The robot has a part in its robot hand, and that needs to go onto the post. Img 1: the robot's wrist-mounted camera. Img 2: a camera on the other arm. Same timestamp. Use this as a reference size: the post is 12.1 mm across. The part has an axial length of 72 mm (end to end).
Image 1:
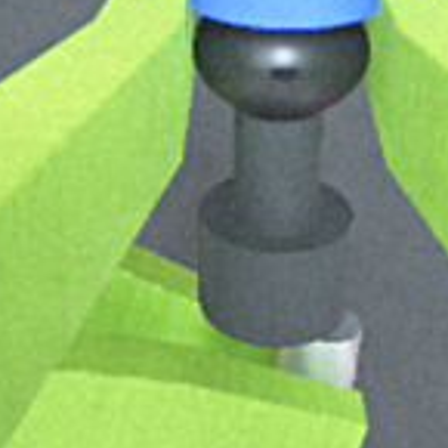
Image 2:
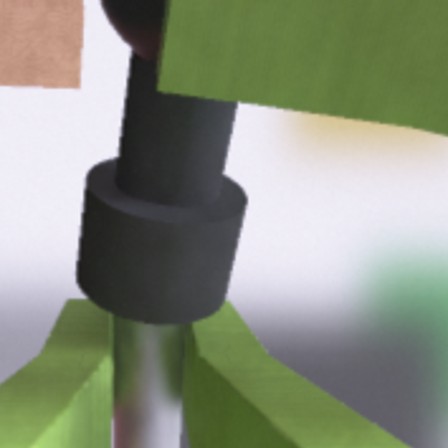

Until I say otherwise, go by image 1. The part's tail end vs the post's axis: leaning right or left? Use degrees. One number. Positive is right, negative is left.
-5
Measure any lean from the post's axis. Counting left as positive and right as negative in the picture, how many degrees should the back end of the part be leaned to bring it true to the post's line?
-5°
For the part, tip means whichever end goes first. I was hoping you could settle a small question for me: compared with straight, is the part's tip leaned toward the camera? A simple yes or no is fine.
No
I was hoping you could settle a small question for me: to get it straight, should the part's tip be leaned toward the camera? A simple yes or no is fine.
Yes
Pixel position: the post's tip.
(321, 320)
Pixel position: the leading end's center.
(272, 300)
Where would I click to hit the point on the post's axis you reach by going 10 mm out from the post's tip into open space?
(330, 261)
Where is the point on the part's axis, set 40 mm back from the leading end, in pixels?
(280, 58)
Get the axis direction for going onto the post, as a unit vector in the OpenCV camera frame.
[-0.11, 0.97, 0.21]
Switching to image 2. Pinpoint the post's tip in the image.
(150, 276)
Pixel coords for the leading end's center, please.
(150, 283)
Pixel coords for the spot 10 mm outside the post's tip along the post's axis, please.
(151, 217)
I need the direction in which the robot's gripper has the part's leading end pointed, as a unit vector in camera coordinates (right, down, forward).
[-0.12, 0.84, 0.53]
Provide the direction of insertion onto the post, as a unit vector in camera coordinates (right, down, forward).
[0.00, 0.89, 0.45]
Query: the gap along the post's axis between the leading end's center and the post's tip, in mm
2.3 mm
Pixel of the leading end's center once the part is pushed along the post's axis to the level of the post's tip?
(150, 297)
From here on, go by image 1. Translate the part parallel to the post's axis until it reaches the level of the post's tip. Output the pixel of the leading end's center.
(270, 314)
